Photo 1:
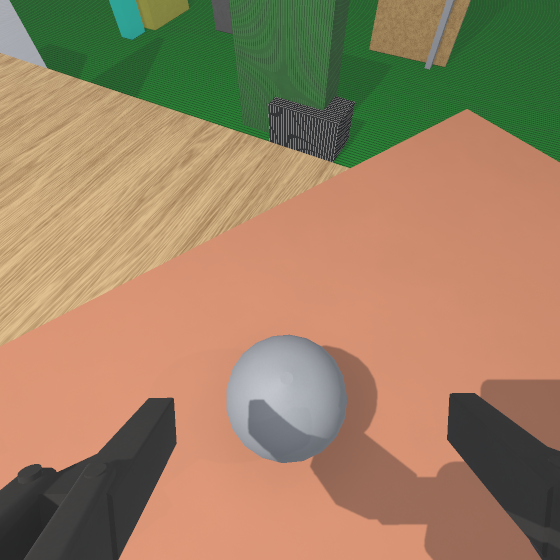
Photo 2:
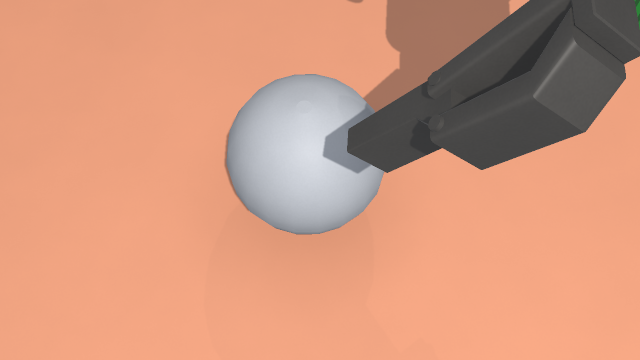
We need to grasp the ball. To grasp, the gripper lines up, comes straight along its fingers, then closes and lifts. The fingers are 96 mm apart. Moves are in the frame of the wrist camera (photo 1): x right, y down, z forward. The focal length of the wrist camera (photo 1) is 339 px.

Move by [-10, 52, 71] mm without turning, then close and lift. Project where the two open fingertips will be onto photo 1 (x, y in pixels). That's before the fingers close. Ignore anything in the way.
[196, 460] and [367, 457]

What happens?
A finger catches its edge, and pushes it aside.
